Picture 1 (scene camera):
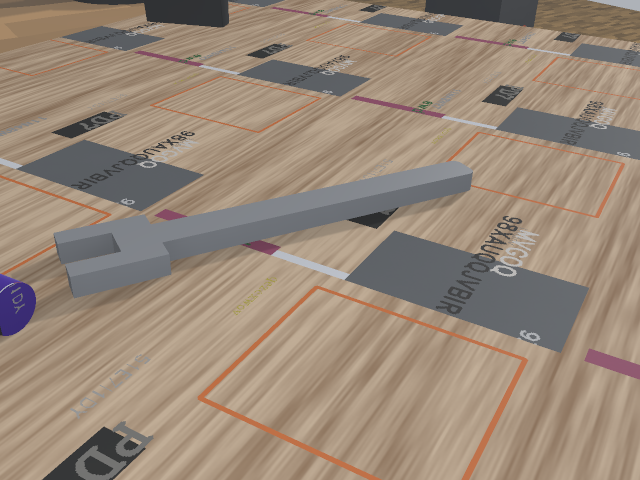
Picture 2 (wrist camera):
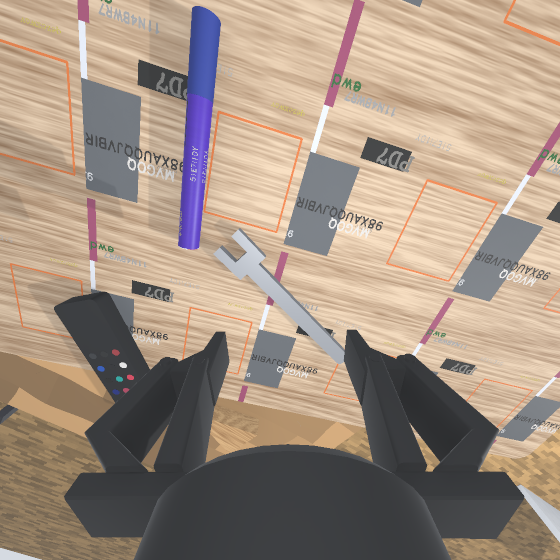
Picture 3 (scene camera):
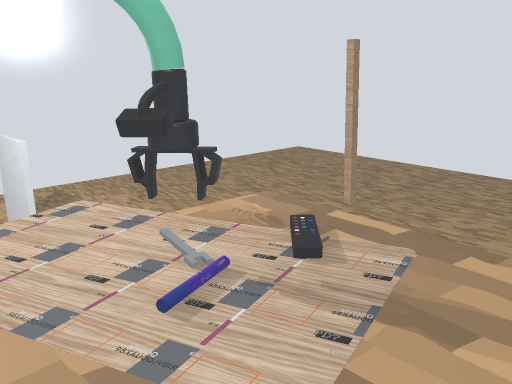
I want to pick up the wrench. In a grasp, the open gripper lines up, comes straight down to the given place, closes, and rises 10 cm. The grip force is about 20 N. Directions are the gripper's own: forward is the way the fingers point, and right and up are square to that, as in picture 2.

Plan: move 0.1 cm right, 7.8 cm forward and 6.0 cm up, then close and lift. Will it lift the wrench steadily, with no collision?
No.

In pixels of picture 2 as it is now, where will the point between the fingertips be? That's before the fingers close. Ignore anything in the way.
(284, 220)

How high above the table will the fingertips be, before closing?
0.4 cm
